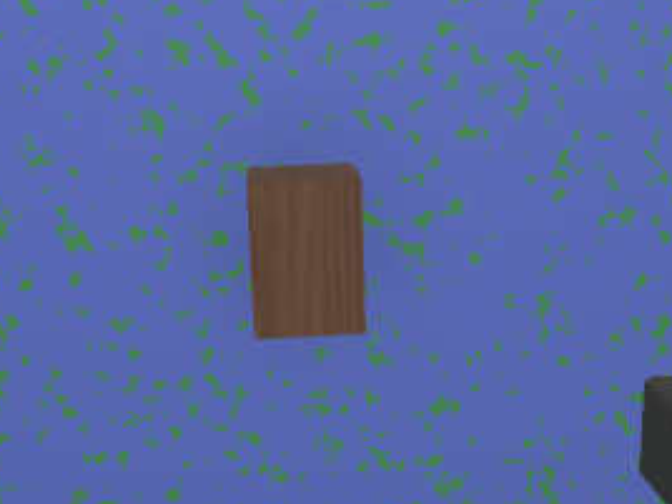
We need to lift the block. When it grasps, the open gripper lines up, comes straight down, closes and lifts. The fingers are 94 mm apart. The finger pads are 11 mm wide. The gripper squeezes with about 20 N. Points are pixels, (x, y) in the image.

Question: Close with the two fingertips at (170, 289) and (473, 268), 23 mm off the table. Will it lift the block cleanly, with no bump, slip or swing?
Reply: Yes.
